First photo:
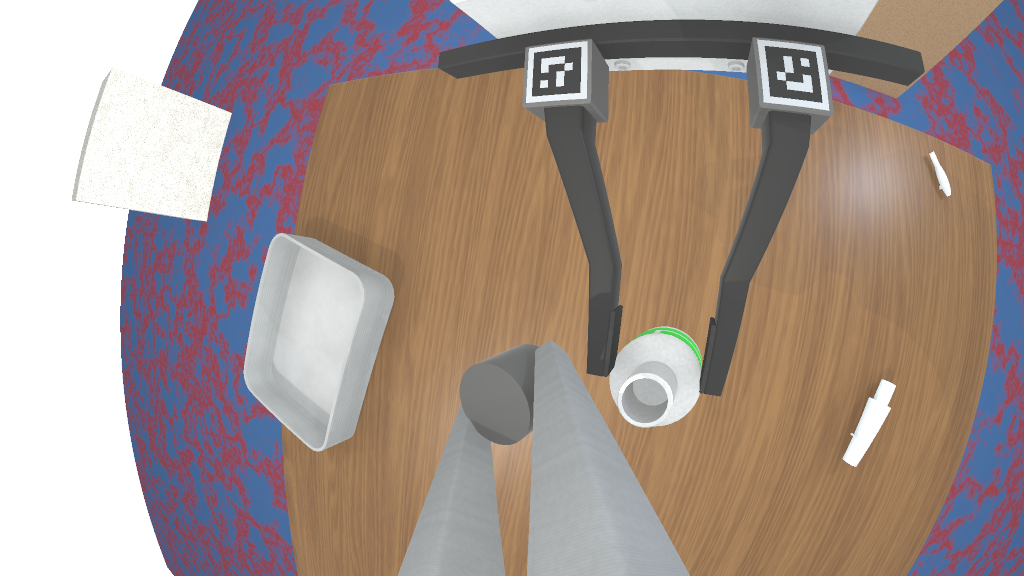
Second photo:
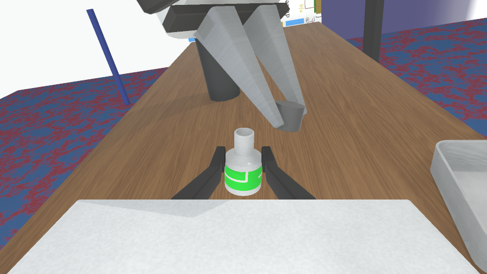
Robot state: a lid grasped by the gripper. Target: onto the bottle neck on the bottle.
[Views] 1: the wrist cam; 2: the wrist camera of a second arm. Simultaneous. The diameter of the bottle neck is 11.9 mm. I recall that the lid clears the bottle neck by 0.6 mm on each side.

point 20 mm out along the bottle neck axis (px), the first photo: (624, 435)
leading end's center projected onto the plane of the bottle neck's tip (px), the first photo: (540, 377)
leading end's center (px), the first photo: (532, 381)
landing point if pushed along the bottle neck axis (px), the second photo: (284, 133)
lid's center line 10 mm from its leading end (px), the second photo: (288, 110)
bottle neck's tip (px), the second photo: (244, 131)
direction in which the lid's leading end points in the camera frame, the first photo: [0.59, -0.12, 0.80]
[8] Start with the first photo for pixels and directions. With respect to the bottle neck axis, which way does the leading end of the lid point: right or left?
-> right
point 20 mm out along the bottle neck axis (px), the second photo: (245, 99)
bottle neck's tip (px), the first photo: (644, 401)
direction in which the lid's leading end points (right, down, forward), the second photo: [-0.15, 0.93, 0.32]
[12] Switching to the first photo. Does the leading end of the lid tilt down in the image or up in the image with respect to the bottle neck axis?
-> up
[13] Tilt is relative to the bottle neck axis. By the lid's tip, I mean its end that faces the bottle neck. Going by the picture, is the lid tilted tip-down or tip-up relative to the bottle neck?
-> tip-up
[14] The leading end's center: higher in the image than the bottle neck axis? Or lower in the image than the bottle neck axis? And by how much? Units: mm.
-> higher, 3 mm
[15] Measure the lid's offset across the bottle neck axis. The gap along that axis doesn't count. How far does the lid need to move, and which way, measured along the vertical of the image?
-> 3 mm toward the bottom
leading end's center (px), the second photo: (285, 127)
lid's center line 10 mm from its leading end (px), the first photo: (504, 398)
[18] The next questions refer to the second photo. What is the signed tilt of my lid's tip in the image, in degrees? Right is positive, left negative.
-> -6°
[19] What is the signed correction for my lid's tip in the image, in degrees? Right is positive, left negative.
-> 6°
